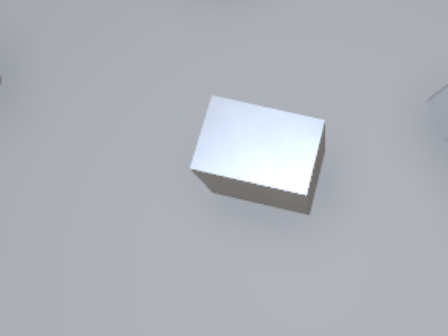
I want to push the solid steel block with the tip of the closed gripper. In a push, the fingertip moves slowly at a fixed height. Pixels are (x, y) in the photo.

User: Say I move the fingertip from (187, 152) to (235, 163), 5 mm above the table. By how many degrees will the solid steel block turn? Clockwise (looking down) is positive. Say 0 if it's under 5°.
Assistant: 0

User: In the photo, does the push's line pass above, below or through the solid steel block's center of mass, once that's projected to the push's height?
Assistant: Through it

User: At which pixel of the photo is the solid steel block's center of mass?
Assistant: (264, 159)

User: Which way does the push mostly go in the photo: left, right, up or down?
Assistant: right
